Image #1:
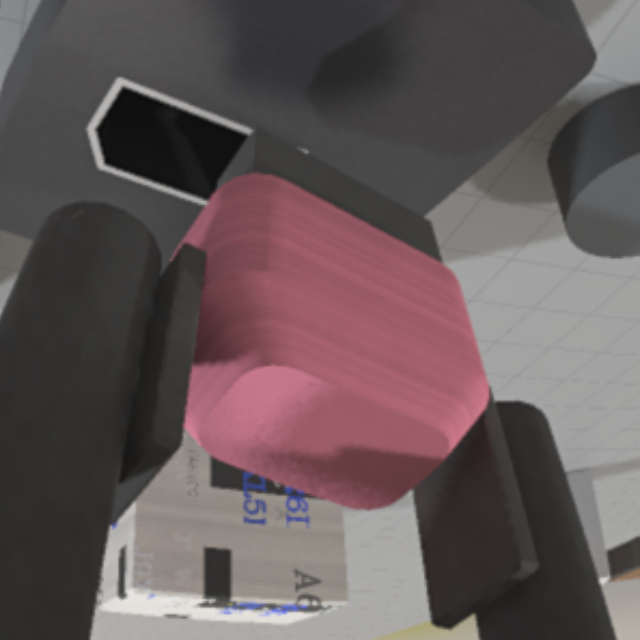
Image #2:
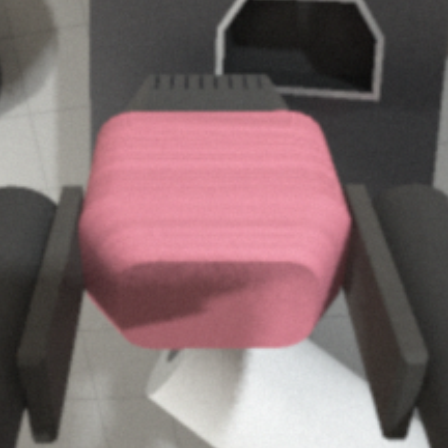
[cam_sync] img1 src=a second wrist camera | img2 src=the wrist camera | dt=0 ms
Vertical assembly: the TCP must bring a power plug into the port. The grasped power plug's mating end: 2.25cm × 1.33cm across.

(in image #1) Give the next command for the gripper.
Tilt the power plug's back end 2° to the right and 21° further from the camera, pivoting on its leading end. Move the power plug 14.5 mm to the left and 2.1 mm further from the camera. Then slide it straight in.
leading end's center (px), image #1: [313, 218]
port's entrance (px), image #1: [186, 154]
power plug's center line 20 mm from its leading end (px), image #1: [320, 339]
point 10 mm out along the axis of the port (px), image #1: [182, 221]
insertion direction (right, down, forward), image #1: [-0.04, -0.74, 0.67]
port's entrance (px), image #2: [298, 43]
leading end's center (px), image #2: [207, 115]
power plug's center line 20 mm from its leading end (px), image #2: [212, 214]
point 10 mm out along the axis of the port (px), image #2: [294, 56]
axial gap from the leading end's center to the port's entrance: 11.1 mm
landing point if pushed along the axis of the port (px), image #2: [220, 95]
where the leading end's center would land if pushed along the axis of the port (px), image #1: [308, 143]
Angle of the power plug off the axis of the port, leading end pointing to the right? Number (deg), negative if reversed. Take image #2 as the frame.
-12
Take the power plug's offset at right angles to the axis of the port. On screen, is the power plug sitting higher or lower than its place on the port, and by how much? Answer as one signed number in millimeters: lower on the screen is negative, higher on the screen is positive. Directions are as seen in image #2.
-8.6 mm
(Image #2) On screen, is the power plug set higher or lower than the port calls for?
lower
